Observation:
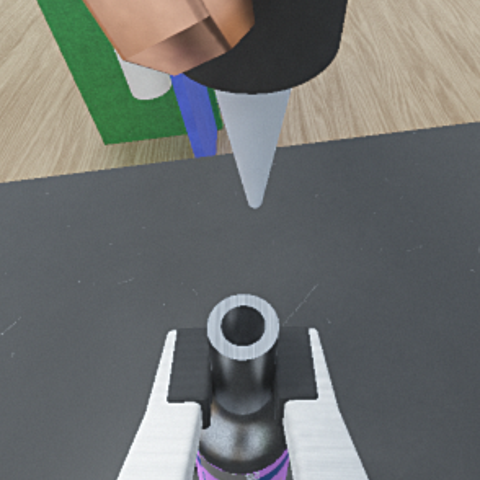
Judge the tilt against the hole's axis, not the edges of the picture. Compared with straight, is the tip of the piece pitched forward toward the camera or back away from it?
The tip is pitched back away from the camera.
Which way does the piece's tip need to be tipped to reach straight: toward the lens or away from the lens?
Toward the lens, by 13°.
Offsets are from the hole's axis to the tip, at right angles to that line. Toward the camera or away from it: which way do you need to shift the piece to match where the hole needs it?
Away
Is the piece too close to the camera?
Yes.
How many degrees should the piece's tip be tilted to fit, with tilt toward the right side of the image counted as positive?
-2°
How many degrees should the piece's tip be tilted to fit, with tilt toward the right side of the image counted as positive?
-2°
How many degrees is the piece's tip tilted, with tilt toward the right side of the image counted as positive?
2°
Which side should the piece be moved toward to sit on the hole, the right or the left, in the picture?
left
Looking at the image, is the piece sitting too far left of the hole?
No
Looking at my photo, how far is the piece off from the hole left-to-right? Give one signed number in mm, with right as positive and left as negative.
+2 mm
